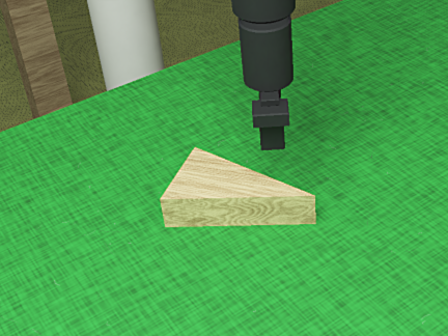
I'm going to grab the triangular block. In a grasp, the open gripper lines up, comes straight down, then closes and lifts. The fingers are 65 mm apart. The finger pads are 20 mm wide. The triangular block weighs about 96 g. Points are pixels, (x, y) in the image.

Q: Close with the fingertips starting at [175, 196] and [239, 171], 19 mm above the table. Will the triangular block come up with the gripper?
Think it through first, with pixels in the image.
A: Way in: a finger hits the triangular block at [164, 195].
Answer: No.
